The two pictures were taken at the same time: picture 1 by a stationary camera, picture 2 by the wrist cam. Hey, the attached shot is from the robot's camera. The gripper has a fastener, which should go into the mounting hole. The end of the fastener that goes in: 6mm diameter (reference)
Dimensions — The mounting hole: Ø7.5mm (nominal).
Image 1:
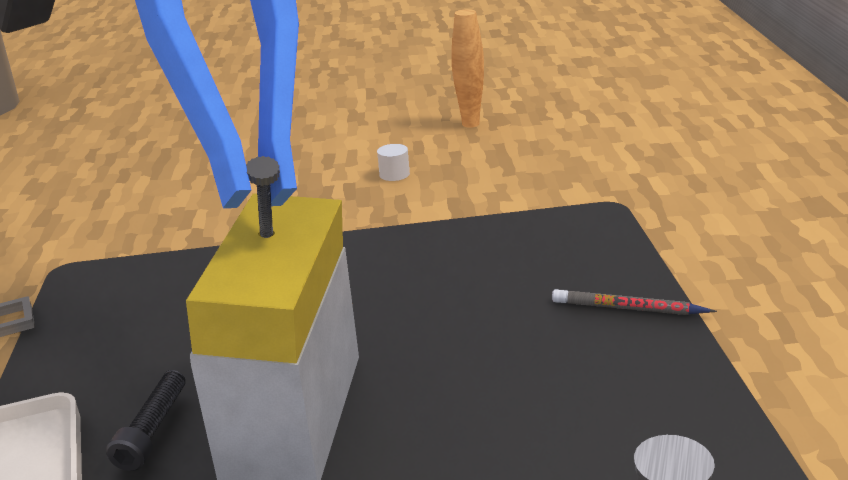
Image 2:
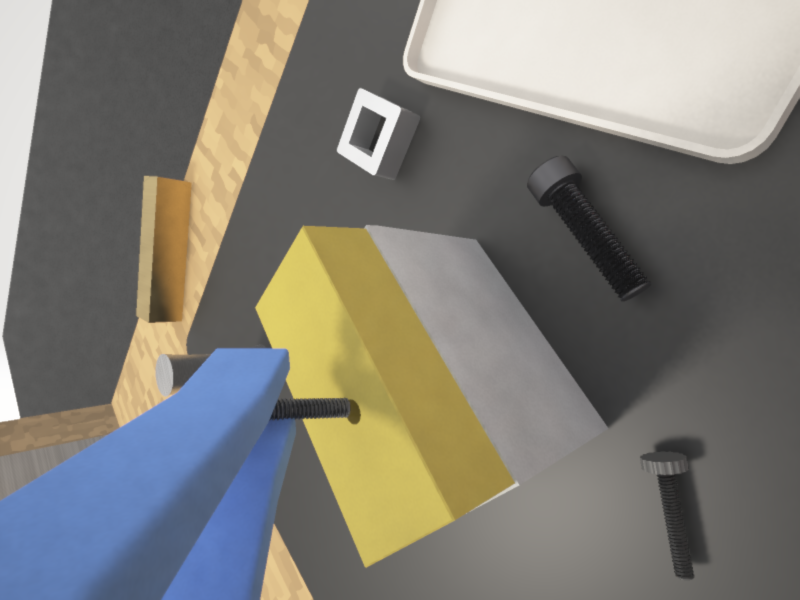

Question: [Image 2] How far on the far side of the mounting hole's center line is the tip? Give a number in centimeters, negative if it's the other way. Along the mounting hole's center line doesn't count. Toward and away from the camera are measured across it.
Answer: +0.11
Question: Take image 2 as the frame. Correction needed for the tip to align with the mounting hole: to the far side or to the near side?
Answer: near side
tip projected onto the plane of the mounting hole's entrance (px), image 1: (266, 235)
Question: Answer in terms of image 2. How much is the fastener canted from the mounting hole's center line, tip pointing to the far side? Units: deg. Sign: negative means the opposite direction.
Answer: -10
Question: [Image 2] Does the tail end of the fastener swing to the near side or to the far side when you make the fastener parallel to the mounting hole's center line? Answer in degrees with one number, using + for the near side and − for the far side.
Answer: +10
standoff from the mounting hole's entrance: 0.09 cm
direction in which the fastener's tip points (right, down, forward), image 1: [-0.07, 0.70, 0.71]
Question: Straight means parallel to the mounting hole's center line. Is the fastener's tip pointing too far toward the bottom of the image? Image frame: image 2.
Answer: Yes
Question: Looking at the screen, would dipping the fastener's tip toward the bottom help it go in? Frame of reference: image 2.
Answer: No
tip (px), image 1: (266, 233)
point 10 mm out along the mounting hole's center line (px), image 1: (265, 213)
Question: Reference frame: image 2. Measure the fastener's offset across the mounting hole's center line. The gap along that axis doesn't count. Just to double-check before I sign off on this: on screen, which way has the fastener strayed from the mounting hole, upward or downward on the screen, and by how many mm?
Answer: Upward, 1.7 mm
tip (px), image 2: (346, 407)
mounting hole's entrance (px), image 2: (352, 411)
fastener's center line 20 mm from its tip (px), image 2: (280, 409)
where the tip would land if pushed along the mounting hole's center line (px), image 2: (348, 407)
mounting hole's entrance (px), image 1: (266, 233)
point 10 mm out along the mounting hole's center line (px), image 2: (324, 420)
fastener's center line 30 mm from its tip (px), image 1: (263, 184)
